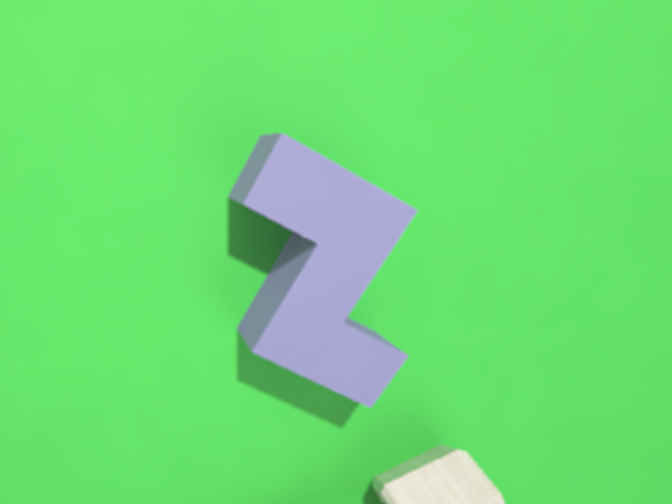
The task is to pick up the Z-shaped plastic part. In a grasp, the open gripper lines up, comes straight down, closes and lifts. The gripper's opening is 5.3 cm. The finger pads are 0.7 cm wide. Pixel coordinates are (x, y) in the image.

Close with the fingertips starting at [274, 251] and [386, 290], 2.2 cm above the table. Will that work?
Yes
